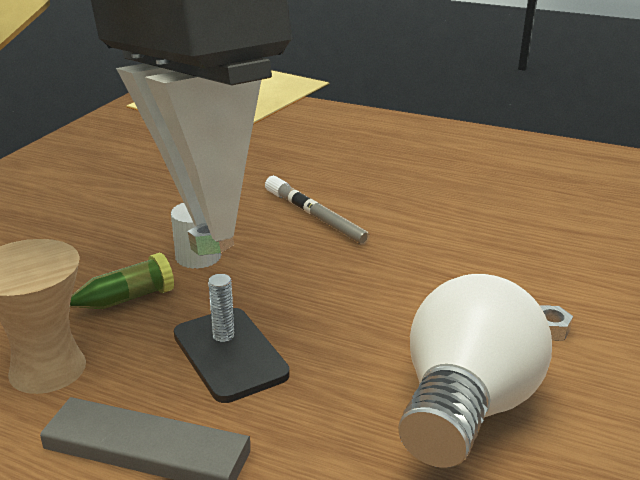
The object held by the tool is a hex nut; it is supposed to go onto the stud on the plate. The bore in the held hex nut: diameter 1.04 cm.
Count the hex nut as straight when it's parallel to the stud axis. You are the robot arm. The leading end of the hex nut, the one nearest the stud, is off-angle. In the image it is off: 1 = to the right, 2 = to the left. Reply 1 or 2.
1
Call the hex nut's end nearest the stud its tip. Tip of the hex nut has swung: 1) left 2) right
2
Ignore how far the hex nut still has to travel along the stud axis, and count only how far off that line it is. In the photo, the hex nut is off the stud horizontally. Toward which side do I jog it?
The right side
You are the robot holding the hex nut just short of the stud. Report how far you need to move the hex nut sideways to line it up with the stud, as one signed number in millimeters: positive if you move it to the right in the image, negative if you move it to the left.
+2.0 mm
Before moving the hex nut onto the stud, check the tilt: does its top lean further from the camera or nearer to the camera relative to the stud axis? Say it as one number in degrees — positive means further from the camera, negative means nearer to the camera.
10.5
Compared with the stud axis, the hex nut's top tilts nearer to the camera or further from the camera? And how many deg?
10.5 degrees further
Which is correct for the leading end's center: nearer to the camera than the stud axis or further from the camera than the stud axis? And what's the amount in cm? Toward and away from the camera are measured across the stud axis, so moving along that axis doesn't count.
0.07 cm nearer
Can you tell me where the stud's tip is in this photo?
(219, 279)
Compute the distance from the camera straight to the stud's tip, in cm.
33.2 cm
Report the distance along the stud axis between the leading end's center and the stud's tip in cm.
1.66 cm
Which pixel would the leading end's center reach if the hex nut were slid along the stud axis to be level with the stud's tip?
(215, 280)
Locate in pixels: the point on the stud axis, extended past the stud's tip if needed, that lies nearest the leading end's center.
(217, 246)
